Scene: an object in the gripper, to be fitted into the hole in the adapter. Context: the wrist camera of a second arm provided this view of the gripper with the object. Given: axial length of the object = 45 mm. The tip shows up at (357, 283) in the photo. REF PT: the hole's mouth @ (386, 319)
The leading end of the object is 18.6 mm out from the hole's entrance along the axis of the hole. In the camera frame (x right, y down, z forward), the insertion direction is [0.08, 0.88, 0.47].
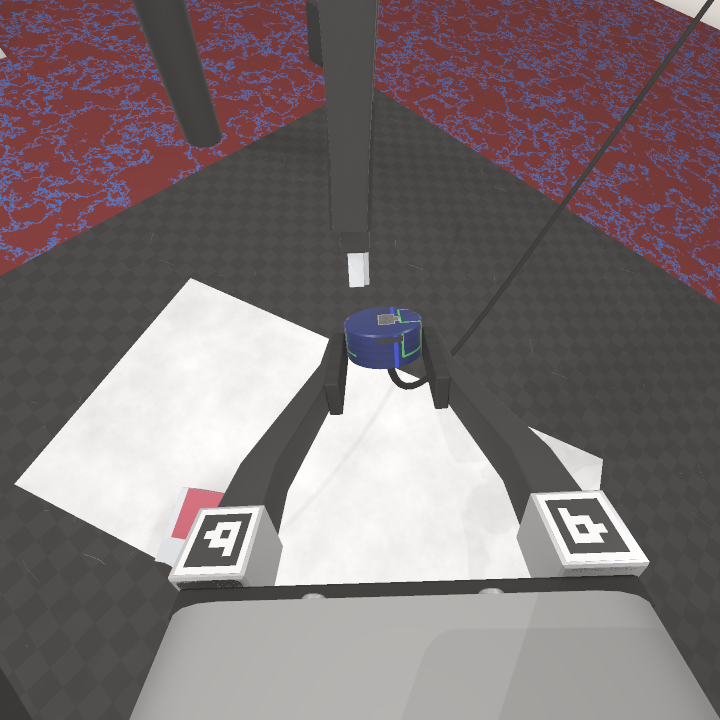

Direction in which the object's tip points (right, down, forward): [0.03, 0.88, 0.47]
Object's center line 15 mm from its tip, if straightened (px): (354, 250)
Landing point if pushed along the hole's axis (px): (361, 321)

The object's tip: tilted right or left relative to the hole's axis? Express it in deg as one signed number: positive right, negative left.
-3

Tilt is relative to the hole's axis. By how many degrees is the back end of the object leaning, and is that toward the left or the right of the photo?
3°, toward the right.

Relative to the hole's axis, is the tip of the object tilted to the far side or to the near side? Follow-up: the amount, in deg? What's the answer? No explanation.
0°
